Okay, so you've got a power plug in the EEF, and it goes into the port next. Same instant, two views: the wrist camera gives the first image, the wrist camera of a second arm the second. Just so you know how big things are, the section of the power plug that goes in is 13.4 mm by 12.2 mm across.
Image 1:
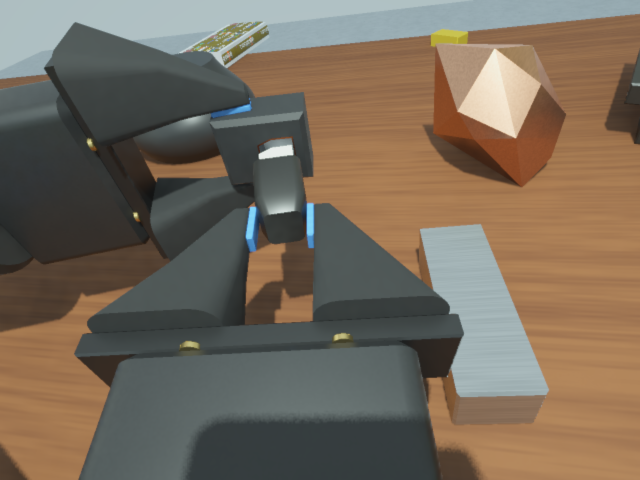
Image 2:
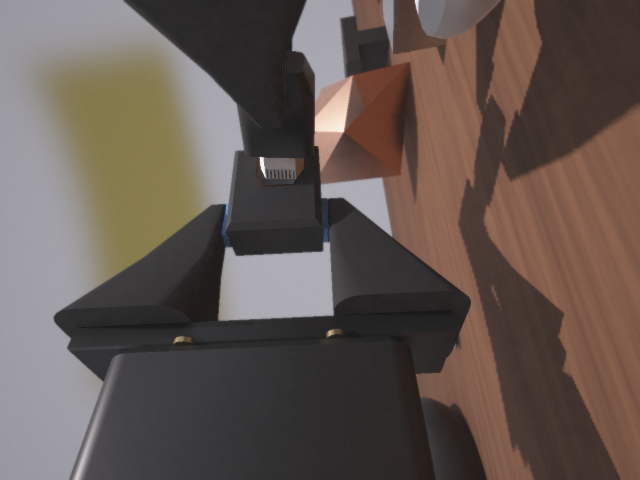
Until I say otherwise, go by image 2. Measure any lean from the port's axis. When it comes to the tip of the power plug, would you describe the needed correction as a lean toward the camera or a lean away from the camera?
Away
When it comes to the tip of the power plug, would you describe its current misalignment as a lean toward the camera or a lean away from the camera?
Toward
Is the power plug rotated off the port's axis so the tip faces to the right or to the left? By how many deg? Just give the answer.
5 deg left
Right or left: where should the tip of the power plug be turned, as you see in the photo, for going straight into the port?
right
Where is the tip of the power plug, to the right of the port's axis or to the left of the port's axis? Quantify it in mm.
1 mm right
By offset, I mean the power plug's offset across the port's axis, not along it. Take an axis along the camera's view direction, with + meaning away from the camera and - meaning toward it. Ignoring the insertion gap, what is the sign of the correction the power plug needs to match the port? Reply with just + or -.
+
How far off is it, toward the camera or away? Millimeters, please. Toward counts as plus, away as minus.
+1 mm
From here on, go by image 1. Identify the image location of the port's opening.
(277, 155)
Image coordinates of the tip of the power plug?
(277, 161)
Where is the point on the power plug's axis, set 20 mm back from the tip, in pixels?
(281, 198)
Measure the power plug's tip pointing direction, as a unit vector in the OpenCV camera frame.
[-0.14, -0.76, 0.63]
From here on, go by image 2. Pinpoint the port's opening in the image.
(278, 170)
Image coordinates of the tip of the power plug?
(282, 166)
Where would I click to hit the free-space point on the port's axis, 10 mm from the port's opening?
(274, 147)
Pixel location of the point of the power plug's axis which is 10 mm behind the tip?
(280, 140)
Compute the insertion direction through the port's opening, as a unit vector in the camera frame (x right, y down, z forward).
[0.05, 0.55, 0.83]
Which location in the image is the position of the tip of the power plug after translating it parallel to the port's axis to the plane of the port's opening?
(283, 170)
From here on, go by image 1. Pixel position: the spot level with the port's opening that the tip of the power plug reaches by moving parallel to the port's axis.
(277, 158)
